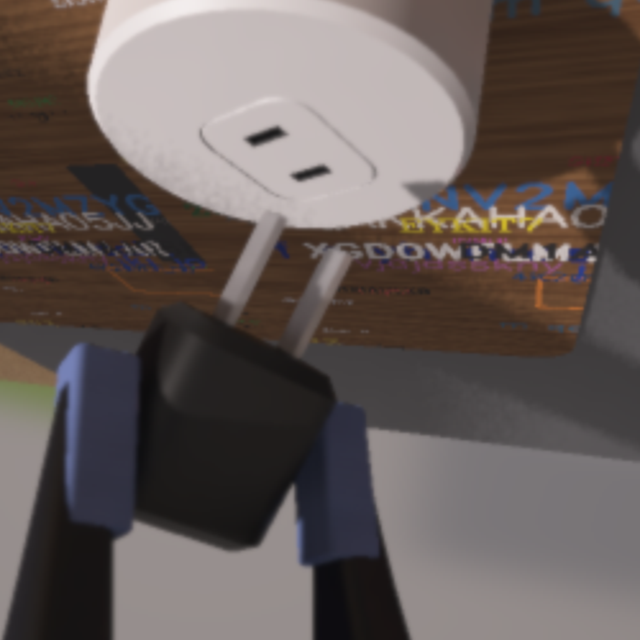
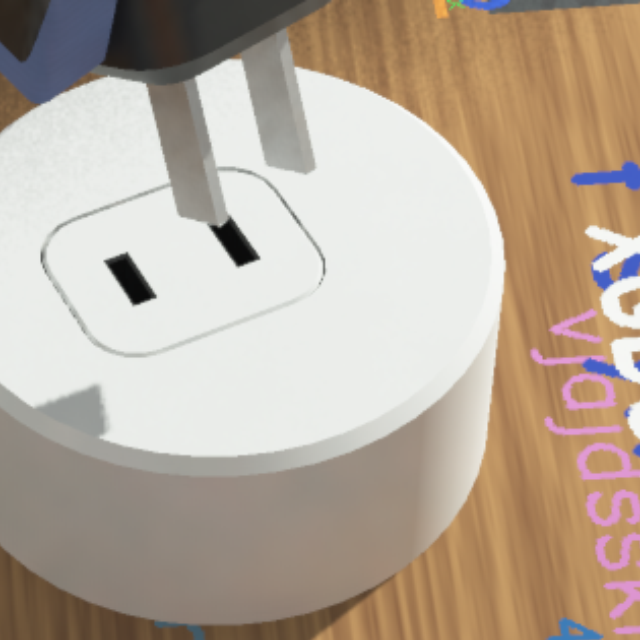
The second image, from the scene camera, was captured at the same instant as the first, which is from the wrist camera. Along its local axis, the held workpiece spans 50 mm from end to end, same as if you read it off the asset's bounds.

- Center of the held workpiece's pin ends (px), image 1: (309, 232)
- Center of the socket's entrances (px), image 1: (288, 155)
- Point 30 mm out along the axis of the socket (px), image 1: (258, 319)
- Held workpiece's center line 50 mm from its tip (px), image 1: (166, 511)
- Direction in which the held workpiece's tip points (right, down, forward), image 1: [0.45, -0.88, -0.13]
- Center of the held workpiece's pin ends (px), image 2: (248, 194)
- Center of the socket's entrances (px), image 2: (182, 259)
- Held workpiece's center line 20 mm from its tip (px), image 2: (206, 16)
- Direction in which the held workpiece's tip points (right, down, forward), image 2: [0.25, 0.85, 0.47]
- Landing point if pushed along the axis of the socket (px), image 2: (246, 311)
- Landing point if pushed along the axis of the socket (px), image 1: (327, 130)

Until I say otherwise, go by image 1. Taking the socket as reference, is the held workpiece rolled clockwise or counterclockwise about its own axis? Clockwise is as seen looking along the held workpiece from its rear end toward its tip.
Counterclockwise

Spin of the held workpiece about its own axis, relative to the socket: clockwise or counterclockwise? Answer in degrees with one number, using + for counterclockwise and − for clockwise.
18

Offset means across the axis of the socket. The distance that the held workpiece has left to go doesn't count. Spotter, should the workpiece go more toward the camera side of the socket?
No

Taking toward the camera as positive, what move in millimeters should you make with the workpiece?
-8.9 mm

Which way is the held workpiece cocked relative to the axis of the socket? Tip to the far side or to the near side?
Near side

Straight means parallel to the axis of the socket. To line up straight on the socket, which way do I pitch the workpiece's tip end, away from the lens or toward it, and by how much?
Away from the lens, 19°

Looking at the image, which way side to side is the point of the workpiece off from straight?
Right

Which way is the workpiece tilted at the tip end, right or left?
Right

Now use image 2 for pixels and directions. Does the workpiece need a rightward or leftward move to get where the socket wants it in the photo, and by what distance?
Leftward, 7.1 mm
